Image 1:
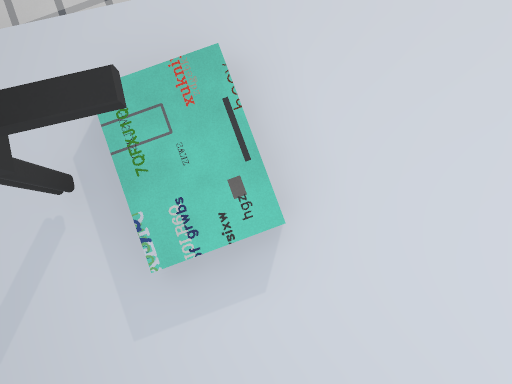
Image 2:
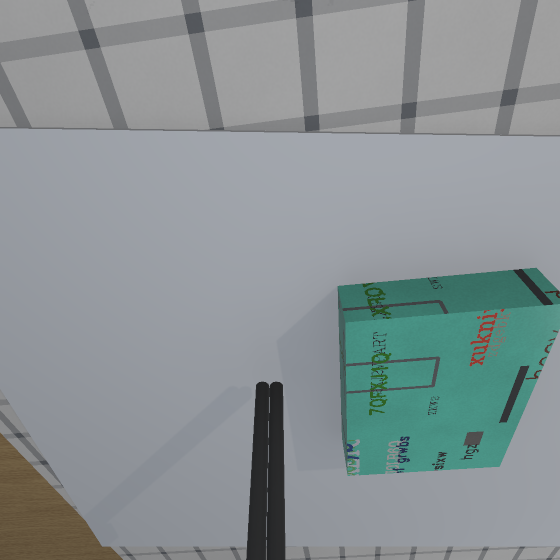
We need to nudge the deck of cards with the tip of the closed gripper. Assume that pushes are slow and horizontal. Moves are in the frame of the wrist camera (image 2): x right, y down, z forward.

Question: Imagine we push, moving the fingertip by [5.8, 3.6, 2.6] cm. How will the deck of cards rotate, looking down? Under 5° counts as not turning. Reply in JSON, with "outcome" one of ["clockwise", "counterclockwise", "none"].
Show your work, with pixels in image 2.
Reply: The push goes from [269, 389] to [395, 449].
In image 2, it goes mostly right.
The center of mass is at [428, 387]. Projected to the push's height, it's at [429, 391].
The push's line passes below the center of mass.
Pushing right, below the center of mass, turns it counterclockwise.
Answer: {"outcome": "counterclockwise"}

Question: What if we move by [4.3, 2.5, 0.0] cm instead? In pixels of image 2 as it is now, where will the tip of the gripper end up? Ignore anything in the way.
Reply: [377, 453]

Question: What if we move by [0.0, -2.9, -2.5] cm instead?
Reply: [267, 322]

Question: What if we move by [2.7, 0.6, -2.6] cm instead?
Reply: [349, 428]
